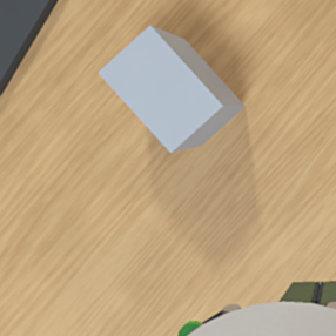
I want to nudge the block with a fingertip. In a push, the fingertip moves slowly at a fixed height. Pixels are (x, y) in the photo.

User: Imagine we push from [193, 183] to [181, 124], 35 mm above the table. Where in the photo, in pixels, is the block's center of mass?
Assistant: [178, 91]

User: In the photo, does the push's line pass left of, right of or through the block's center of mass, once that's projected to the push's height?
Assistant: Through it

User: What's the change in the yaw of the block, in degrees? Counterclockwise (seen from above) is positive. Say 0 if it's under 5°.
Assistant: 0
